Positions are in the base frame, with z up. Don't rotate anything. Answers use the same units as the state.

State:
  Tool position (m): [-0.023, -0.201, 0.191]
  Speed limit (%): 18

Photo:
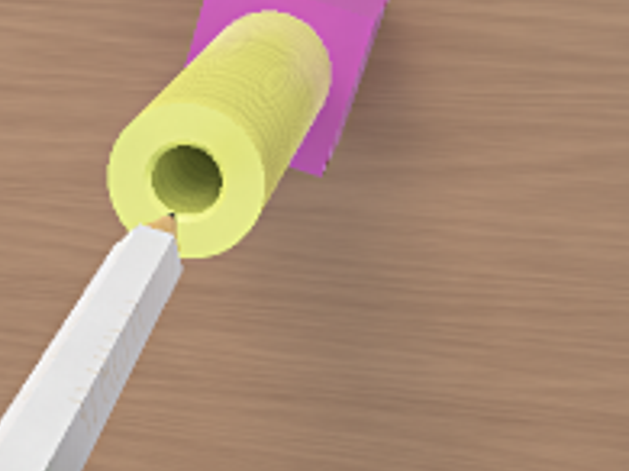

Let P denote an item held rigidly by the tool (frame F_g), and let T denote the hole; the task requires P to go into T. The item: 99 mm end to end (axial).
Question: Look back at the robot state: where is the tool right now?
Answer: [-0.023, -0.201, 0.191]
